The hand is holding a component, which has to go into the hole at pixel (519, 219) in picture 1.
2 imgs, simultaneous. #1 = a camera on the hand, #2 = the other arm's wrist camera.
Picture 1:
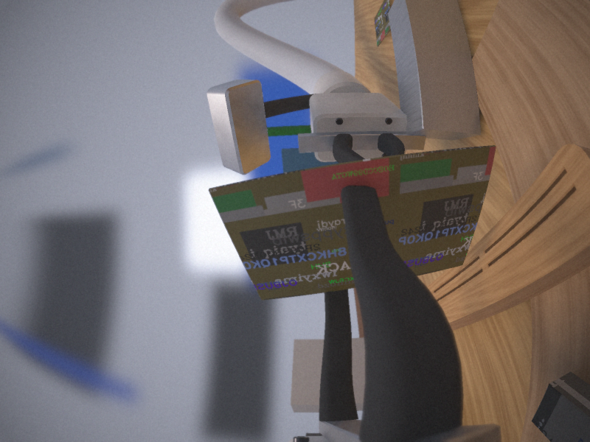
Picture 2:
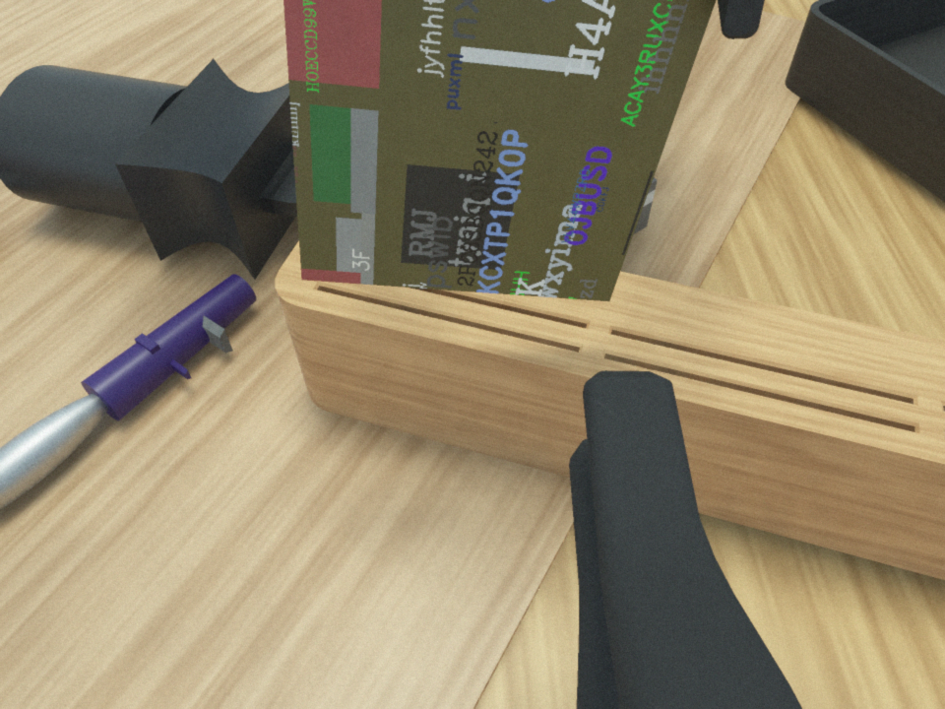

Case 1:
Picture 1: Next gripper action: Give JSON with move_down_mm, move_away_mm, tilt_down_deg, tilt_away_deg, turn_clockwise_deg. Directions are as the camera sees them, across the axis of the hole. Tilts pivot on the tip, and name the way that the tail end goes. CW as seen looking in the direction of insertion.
{"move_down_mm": 1.9, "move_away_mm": -7.5, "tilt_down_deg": -8, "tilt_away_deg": -2, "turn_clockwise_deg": 19}
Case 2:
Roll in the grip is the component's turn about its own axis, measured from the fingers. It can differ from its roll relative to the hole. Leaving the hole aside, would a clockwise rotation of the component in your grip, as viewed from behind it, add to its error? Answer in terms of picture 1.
No
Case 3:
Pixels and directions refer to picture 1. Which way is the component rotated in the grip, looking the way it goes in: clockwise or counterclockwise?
counterclockwise
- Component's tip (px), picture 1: (479, 214)
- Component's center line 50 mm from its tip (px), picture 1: (346, 239)
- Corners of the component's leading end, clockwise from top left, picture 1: (494, 149), (495, 150), (463, 263), (462, 261)
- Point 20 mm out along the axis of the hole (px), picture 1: (479, 220)
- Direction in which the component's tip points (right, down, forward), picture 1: [0.98, -0.16, -0.11]
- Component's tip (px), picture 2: (458, 290)
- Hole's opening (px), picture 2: (443, 315)
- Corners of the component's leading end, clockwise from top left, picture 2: (310, 277), (601, 298), (601, 301), (309, 281)
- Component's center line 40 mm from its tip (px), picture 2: (490, 73)
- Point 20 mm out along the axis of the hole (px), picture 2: (438, 239)
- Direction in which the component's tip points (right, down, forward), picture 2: [-0.12, 0.67, 0.73]
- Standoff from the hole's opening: 14.5 mm
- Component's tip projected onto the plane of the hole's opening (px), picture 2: (460, 342)
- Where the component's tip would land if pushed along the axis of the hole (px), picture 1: (507, 214)
